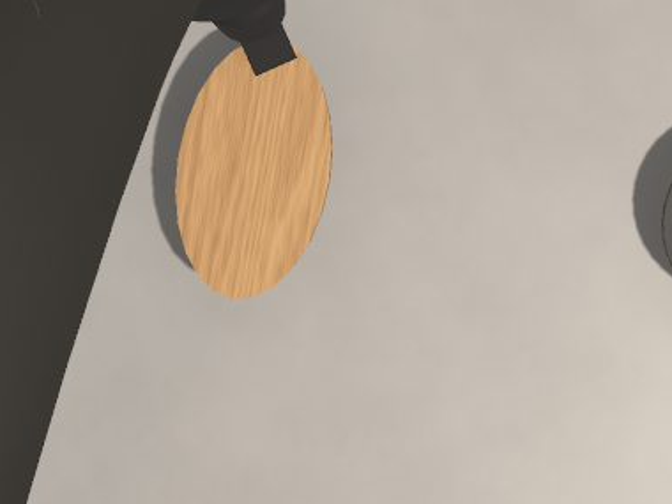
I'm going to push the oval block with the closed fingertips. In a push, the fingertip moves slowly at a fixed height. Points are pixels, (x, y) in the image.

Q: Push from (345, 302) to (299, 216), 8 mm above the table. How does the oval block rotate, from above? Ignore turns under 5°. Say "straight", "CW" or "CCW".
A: straight
